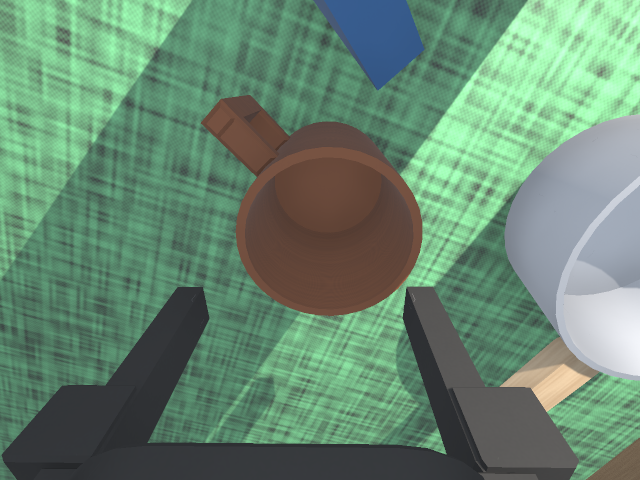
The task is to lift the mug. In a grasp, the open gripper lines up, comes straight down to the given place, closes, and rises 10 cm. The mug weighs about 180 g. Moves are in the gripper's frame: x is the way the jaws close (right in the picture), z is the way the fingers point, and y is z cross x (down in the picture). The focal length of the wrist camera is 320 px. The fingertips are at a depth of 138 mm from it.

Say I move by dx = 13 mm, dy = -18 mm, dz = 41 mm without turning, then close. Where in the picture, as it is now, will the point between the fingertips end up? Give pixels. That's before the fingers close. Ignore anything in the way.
(334, 224)

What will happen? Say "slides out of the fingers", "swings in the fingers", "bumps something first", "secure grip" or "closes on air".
secure grip

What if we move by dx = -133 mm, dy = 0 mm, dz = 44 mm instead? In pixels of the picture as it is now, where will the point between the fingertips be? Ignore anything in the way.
(75, 254)

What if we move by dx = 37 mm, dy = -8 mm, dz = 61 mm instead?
(373, 227)
